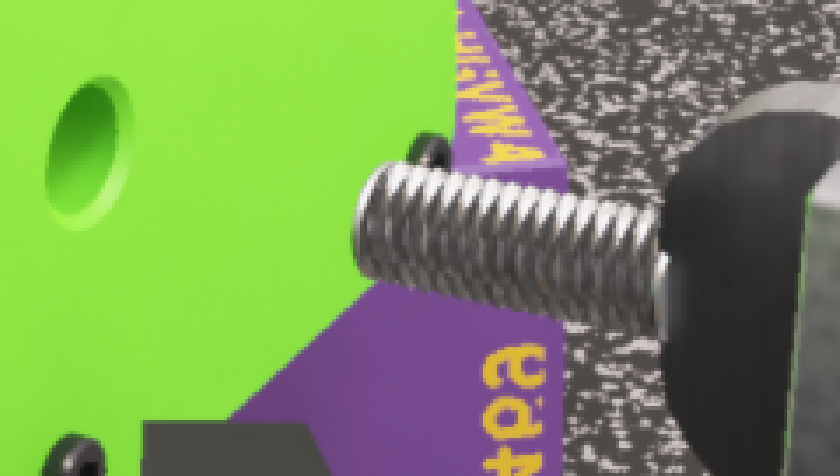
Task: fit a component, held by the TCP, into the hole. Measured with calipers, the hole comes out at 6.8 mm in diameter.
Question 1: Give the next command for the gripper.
It's lined up and straight, so guide it straight in.
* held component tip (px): (377,218)
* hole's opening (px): (91,152)
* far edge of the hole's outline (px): (124,160)
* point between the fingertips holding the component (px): (835,308)
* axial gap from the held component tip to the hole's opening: 0.0164 m
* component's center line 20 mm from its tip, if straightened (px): (778,316)
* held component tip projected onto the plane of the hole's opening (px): (93,149)
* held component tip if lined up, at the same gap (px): (376,221)
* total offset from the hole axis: 0.0002 m
